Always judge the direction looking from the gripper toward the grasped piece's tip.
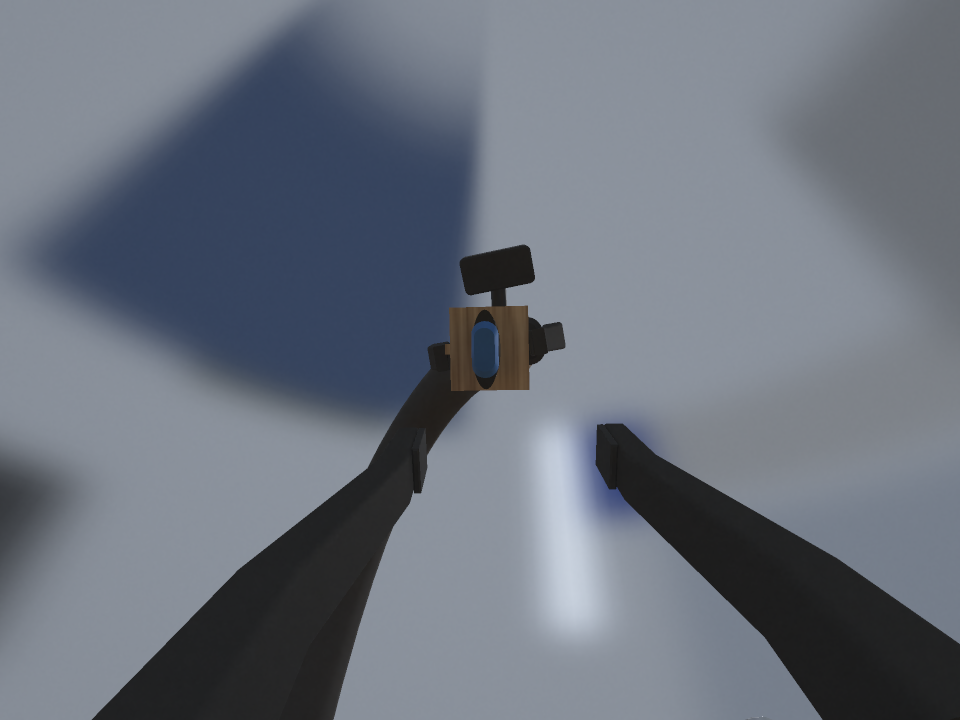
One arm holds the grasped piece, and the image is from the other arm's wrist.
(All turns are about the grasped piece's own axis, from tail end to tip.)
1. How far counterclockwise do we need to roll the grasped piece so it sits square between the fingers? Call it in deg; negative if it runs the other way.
-9
